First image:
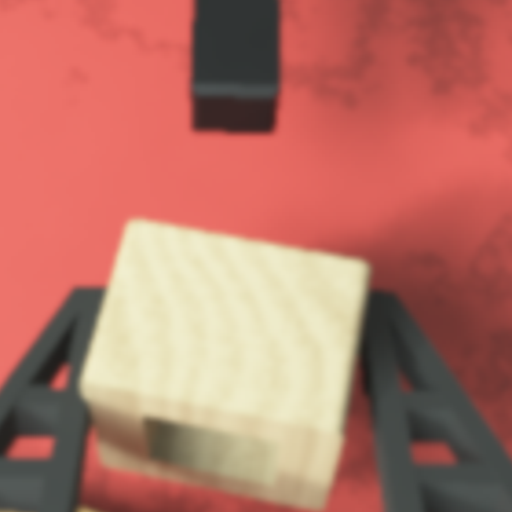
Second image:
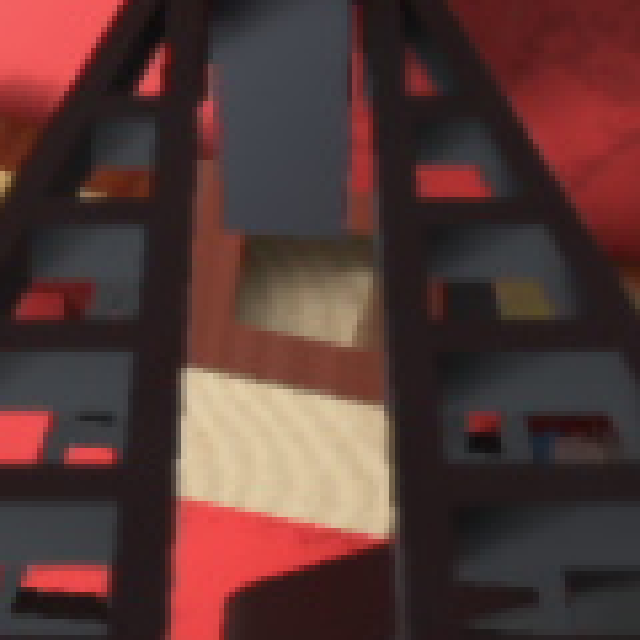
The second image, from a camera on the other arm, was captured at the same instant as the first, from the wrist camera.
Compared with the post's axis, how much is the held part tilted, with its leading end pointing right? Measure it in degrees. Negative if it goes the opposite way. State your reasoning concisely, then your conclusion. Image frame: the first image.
Leading end at (246, 294)
20 mm back along its center line: (212, 443)
If it were straight, that would be at (245, 450)
The difference has a component of 32.7 px left
At about 8.43 px/mm, that's 32.7 / 8.43 = 3.9 mm
Its back end leans asin(3.9 / 20) = 11° that way, so its leading end points right
So: 11

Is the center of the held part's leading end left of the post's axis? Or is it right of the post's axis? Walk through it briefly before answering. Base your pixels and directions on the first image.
Leading end at (246, 294), post at (234, 115)
Gap along the axis ≈ 22.0 mm
Pushed straight on, it lands at (246, 144)
Its miss has a component of 13.1 px right
Scale that way ≈ 7.54 px/mm
Offset = 13.1 / 7.54 = 1.7 mm
So: Right

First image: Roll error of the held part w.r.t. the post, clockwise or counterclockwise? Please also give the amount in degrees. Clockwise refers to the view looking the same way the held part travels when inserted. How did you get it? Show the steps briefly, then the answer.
Across its leading end, its midline runs from (135, 273) to (359, 316)
Matched to the post, that would run from (135, 272) to (358, 317)
So it's rolled about 1° counterclockwise
So: Counterclockwise, 1 deg

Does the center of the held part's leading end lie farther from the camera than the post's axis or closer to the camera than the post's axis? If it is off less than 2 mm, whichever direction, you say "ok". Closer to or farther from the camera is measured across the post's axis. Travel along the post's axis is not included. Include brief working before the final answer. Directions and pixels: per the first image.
The first image: leading end at (246, 294), post at (234, 115)
The second image: leading end at (310, 278), post at (286, 194)
Let g be the gap along the axis, d the offset away from the first image's camera, and s the offset to the right in the first image
s ≈ 1.7 mm
In the first image it looks 22.6 mm out along the axis: 0.86 g + 0.52 d = 22.6
In the second image it looks 8.9 mm out along the axis: 0.65 g - 0.75 d + 0.08 s = 8.9
Solving: g = 21.9 mm, d = 7.3 mm
So: Farther
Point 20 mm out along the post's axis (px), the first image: (232, 256)
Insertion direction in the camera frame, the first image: [0.01, -0.89, 0.46]
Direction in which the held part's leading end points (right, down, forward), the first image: [0.20, -0.84, 0.51]
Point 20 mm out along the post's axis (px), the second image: (287, 322)
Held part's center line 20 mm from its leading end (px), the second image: (275, 395)
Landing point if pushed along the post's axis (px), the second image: (311, 138)

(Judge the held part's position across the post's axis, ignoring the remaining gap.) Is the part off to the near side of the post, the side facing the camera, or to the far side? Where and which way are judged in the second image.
far

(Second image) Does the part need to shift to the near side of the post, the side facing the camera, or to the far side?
near

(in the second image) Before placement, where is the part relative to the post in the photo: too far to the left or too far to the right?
It's too far to the right.

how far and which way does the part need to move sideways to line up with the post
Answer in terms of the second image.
2.4 mm left
